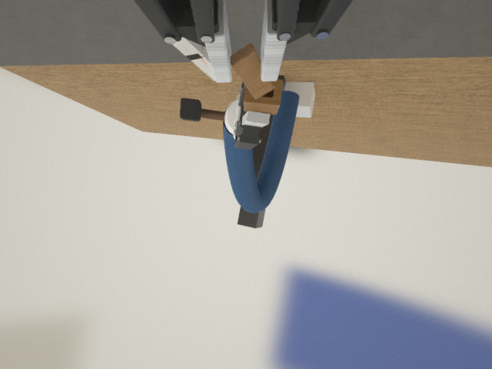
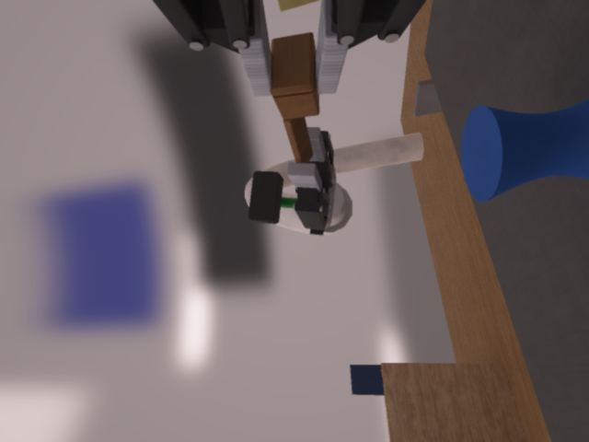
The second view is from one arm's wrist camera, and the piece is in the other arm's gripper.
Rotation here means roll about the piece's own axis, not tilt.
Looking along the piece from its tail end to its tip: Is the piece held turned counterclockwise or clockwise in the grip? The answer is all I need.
counterclockwise

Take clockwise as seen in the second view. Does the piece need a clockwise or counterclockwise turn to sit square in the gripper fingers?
counterclockwise

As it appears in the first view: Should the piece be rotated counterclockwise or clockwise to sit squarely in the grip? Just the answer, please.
clockwise
